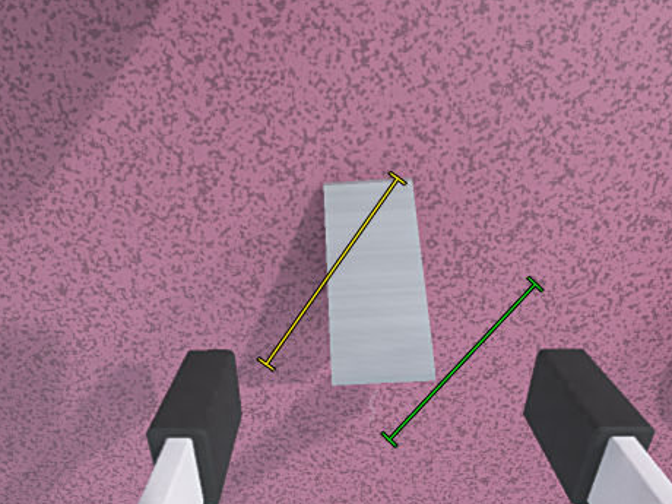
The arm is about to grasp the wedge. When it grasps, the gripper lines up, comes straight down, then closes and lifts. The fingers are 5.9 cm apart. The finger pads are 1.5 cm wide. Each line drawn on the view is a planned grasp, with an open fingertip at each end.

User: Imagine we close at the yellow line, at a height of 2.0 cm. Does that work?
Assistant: No.
